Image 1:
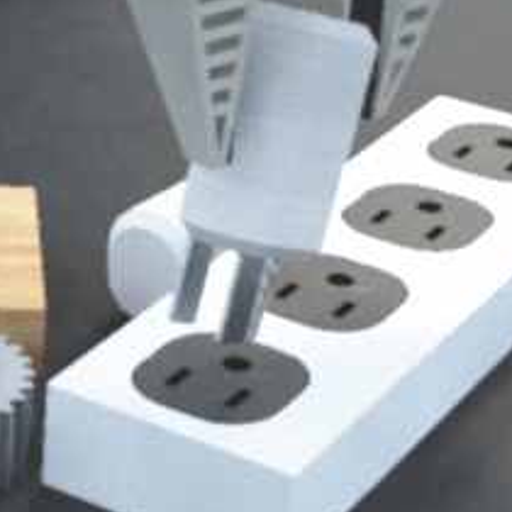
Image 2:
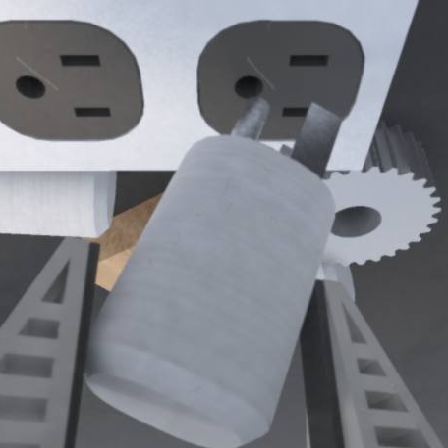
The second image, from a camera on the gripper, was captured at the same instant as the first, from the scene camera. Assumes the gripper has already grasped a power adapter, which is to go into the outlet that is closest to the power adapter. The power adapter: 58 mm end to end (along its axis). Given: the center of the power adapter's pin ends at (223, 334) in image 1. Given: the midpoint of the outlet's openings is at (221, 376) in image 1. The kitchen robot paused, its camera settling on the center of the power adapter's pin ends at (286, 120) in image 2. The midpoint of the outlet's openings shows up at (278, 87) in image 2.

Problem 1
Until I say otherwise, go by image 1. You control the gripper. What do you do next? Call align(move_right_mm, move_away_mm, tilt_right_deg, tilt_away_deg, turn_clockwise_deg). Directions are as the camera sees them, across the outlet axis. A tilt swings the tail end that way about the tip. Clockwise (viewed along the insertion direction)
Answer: align(0.4, 0.7, -8, -19, -19)
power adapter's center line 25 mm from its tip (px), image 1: (258, 200)
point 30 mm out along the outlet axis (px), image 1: (237, 230)
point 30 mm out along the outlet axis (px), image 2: (291, 206)
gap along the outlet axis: 9.3 mm
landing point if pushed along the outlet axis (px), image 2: (282, 87)
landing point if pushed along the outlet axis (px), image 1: (219, 378)
